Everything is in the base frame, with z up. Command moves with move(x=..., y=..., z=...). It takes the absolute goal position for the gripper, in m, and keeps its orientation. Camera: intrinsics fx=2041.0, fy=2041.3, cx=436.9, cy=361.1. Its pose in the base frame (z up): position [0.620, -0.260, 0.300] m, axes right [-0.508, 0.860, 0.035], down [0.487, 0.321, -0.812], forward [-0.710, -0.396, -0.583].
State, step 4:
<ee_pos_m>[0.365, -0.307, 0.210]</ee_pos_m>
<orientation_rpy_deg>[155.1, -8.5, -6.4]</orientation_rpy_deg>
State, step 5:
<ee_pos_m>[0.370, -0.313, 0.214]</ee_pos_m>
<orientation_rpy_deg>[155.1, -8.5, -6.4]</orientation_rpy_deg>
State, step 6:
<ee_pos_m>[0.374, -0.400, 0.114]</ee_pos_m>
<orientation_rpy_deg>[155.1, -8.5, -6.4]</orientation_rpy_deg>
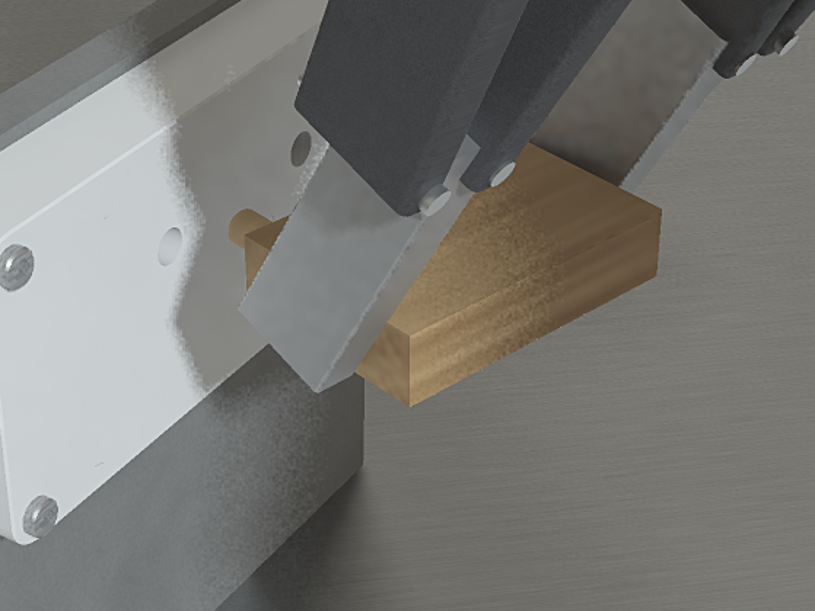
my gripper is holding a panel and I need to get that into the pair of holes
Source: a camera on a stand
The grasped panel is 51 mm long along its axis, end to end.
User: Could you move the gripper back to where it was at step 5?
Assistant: move(x=0.370, y=-0.313, z=0.214)

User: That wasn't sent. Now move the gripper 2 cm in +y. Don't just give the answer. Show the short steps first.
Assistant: Now at [0.374, -0.400, 0.114]
Move by [0.000, 0.020, 0.000]
x: 0.374 + 0.000 = 0.374
y: -0.400 + 0.020 = -0.380
z: 0.114 + 0.000 = 0.114
So: move(x=0.374, y=-0.380, z=0.114)
